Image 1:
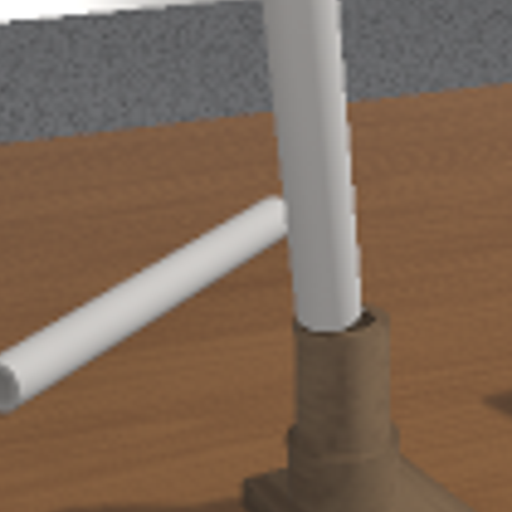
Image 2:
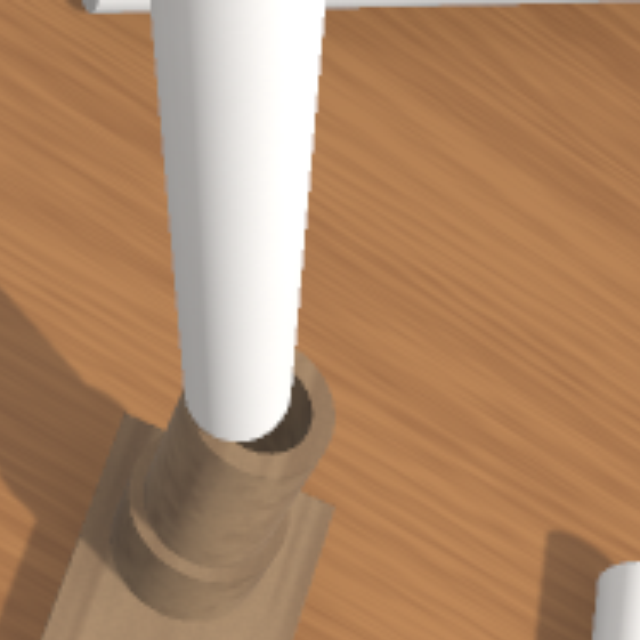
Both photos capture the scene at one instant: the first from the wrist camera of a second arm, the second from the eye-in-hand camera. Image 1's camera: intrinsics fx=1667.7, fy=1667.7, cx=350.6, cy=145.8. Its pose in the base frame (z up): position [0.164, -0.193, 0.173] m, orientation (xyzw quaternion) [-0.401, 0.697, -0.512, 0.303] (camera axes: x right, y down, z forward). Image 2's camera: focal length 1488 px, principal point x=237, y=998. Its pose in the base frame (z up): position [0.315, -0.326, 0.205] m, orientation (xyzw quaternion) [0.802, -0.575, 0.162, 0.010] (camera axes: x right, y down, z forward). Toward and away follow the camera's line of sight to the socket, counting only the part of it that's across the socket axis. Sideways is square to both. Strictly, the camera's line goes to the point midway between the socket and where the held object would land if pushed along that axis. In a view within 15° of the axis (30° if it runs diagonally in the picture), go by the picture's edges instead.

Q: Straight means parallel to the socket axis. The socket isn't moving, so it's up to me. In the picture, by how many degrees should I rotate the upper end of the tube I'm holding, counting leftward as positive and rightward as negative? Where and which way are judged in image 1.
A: -3°
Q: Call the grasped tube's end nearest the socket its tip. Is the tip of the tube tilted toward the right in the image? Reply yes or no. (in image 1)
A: yes
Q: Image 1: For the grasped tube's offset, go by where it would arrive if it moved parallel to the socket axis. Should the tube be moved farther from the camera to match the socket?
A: Yes
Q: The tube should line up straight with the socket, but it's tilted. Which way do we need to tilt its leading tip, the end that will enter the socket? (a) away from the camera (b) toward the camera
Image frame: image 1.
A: b
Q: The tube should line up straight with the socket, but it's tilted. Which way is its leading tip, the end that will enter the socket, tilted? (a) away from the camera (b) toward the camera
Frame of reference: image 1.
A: a
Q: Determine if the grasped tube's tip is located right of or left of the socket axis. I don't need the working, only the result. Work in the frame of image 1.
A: left
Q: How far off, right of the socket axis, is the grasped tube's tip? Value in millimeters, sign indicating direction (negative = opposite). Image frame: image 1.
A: -2.4
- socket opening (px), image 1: x=341, y=319
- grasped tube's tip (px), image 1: x=329, y=310
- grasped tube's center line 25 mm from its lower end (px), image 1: x=319, y=208
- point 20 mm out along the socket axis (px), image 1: x=340, y=223
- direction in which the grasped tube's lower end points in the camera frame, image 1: [0.06, 0.81, 0.58]
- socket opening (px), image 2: x=262, y=404
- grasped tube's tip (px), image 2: x=237, y=388
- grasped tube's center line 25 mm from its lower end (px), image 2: x=237, y=288
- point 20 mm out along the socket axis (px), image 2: x=314, y=305
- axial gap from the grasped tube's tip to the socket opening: 3.3 mm
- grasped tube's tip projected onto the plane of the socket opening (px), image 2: x=230, y=403
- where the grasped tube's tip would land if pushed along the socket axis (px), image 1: x=329, y=325
